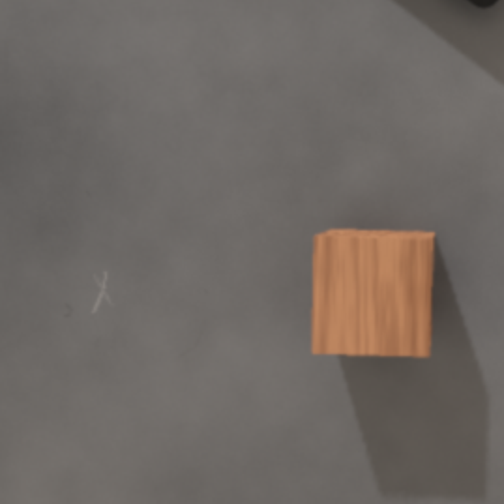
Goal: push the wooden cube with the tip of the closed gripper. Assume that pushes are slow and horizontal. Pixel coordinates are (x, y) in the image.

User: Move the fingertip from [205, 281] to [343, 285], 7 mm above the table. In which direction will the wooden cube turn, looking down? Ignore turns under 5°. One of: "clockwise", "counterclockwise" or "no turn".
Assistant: no turn
